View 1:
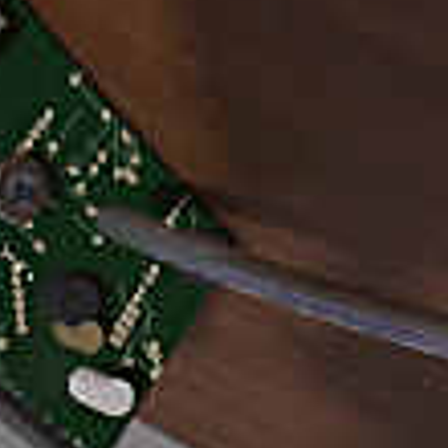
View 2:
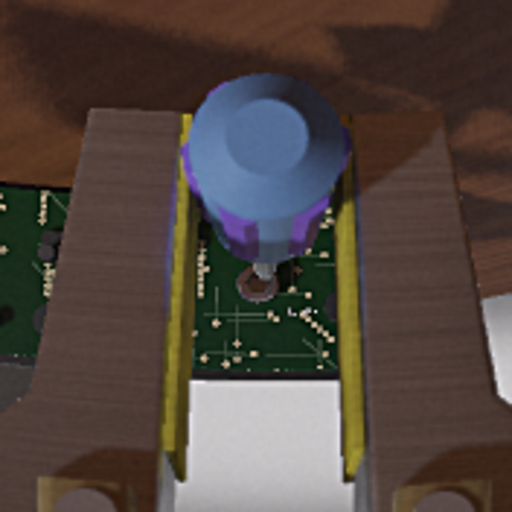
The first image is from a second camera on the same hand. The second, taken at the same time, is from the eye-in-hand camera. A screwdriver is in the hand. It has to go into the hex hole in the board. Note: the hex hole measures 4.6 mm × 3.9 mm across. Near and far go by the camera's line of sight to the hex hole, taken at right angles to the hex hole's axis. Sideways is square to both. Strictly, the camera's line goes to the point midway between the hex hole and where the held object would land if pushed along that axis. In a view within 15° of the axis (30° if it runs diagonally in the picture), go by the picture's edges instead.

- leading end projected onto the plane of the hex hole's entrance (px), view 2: [267, 280]
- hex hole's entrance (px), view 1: [21, 190]
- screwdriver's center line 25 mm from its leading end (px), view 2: [265, 256]
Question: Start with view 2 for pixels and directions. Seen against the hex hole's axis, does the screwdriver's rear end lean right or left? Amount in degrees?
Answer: right, 1°
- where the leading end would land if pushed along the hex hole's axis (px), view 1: [34, 197]
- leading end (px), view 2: [265, 270]
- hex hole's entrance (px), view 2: [257, 282]
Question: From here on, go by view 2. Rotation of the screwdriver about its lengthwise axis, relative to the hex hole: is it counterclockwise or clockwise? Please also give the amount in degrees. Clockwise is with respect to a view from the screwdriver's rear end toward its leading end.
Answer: Can't tell exactly from this view: probably between 21° clockwise and 11° counterclockwise. A closer look or another angle would help.
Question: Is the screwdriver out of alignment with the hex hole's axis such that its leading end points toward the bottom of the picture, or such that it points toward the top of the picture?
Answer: up
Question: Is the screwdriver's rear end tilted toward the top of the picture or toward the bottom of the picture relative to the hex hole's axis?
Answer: down
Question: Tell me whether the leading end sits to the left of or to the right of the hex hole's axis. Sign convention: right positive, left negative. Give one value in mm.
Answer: 1.8
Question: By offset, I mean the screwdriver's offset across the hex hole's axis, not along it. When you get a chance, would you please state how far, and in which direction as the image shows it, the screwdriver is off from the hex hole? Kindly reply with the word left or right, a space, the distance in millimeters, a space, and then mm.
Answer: right 1.8 mm
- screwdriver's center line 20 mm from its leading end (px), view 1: [224, 264]
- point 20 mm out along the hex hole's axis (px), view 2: [254, 269]
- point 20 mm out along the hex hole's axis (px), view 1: [124, 222]
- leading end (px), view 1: [106, 220]
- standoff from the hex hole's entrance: 14.4 mm
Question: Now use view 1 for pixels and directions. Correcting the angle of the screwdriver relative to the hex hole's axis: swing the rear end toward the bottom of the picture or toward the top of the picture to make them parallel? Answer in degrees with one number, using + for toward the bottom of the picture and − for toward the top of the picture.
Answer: -3
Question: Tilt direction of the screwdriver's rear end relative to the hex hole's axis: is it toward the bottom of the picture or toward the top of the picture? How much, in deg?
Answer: down, 3°
